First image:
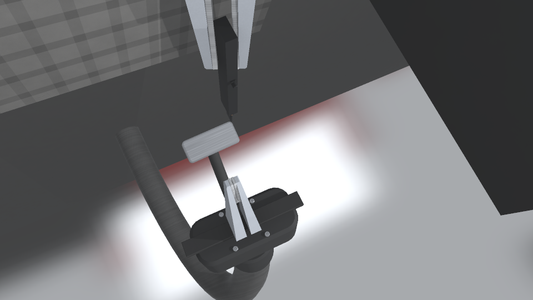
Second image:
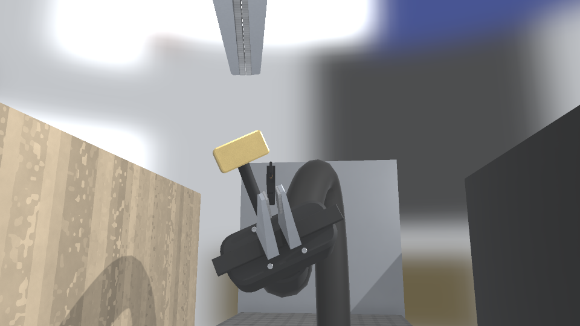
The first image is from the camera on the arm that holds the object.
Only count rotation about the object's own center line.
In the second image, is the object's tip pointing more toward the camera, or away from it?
toward
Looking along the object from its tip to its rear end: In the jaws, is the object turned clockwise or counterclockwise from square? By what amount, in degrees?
clockwise, 24°
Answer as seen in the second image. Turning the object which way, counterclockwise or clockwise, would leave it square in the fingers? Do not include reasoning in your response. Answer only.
counterclockwise
